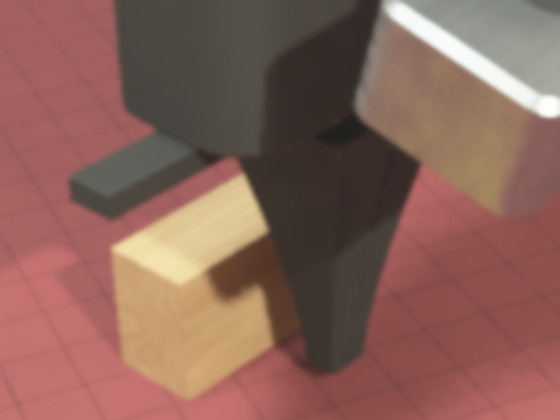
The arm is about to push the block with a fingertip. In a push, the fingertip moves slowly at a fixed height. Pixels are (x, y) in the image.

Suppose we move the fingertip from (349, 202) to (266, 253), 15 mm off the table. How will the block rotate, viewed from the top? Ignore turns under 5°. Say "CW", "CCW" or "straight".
straight
